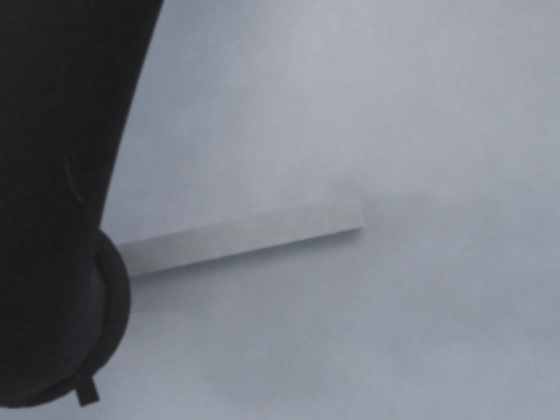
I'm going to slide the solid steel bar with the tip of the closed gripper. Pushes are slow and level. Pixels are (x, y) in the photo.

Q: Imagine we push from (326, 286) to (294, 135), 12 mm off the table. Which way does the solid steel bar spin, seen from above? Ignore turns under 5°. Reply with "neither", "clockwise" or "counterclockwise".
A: counterclockwise
